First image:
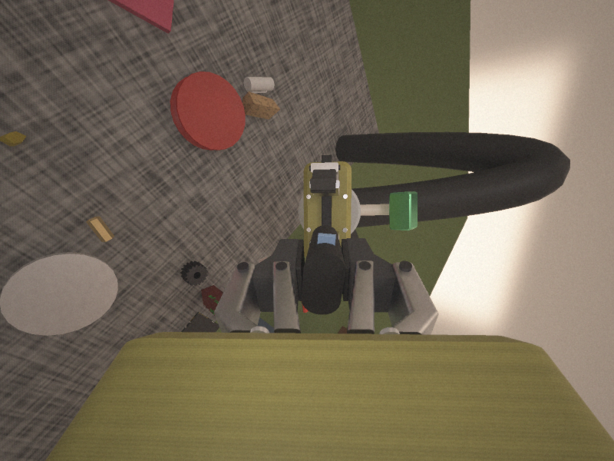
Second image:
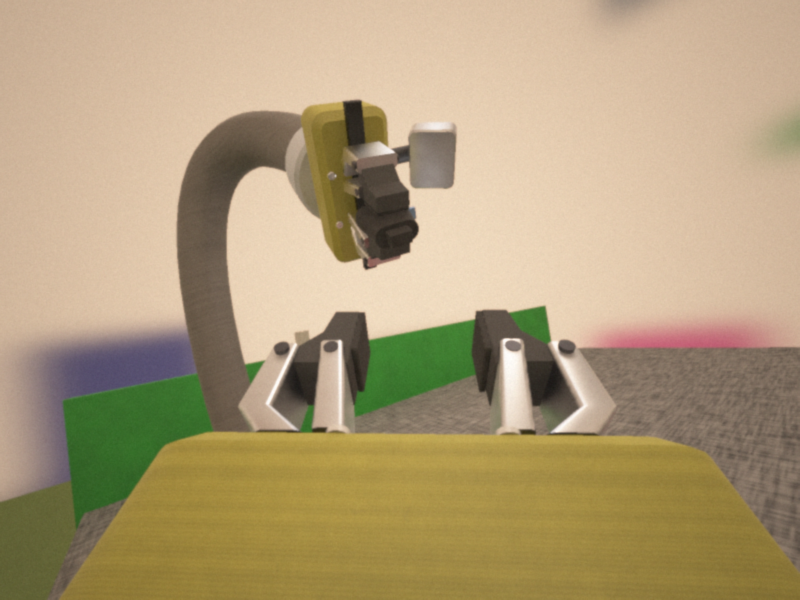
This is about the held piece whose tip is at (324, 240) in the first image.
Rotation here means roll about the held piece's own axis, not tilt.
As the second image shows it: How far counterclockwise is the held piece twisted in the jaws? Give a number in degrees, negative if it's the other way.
+6

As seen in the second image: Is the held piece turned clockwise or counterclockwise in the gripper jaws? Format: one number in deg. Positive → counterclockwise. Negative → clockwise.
+6

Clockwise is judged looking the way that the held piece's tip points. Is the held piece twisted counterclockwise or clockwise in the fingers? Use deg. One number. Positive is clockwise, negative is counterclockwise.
+6
